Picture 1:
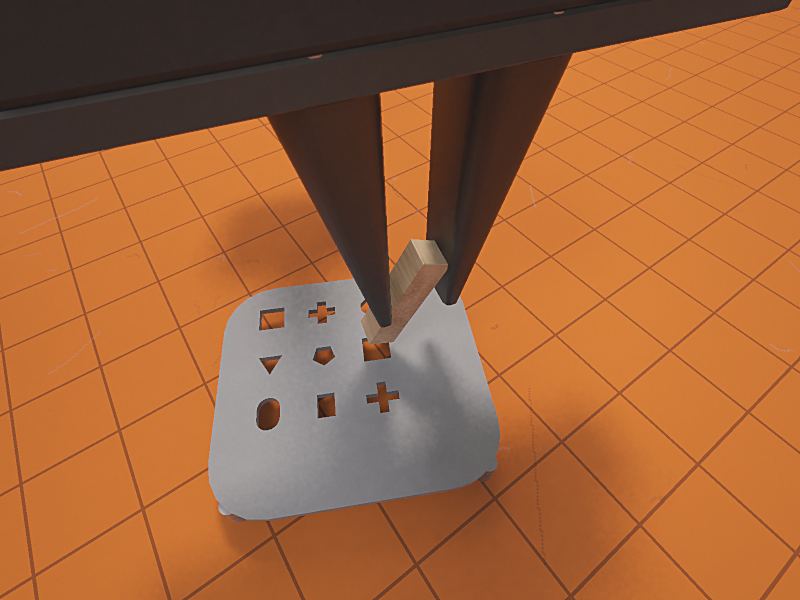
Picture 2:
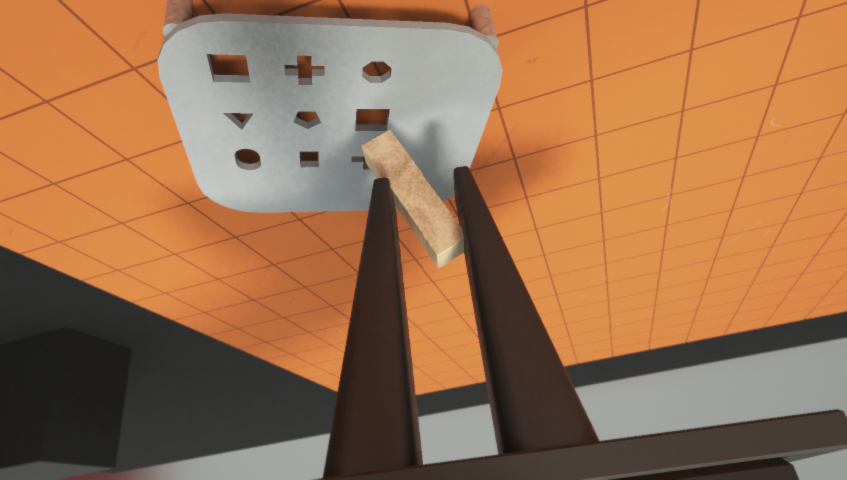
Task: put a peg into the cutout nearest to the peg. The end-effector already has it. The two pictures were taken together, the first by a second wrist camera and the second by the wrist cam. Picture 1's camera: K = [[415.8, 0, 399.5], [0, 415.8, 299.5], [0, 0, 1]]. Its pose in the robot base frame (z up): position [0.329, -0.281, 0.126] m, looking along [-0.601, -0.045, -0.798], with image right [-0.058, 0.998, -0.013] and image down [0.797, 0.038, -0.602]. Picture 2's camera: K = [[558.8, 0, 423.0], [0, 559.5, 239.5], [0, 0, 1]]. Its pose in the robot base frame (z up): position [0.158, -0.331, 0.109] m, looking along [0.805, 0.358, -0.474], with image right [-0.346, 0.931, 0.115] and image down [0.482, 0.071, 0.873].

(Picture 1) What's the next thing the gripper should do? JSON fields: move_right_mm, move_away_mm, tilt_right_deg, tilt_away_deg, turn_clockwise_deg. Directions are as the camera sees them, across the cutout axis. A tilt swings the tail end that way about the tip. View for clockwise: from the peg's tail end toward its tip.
{"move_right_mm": -0.7, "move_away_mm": -0.3, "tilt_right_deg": -26, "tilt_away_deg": -2, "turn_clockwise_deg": 13}
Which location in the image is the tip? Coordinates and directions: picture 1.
(376, 332)
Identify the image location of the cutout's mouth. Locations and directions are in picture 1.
(376, 348)
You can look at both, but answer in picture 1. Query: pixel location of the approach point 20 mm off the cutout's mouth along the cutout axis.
(371, 310)
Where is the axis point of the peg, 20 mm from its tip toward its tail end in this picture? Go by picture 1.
(405, 289)
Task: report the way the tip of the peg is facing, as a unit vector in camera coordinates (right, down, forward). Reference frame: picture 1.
[-0.42, 0.61, 0.67]
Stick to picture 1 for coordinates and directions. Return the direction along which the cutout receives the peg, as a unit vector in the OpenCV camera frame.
[0.01, 0.60, 0.80]
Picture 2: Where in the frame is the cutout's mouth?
(371, 120)
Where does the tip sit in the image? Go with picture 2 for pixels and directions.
(377, 146)
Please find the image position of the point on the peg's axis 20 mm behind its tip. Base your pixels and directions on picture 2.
(419, 205)
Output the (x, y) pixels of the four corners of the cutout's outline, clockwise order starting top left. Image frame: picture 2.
(356, 108), (389, 109), (386, 130), (354, 130)
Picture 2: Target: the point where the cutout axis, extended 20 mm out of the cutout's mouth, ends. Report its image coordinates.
(377, 184)
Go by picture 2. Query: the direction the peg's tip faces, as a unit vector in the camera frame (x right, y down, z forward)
[-0.53, -0.76, 0.36]
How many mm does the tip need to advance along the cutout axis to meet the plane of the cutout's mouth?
9 mm
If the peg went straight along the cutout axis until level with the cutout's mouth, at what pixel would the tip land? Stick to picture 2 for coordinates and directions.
(374, 119)
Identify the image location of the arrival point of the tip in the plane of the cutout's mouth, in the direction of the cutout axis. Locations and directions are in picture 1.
(378, 347)
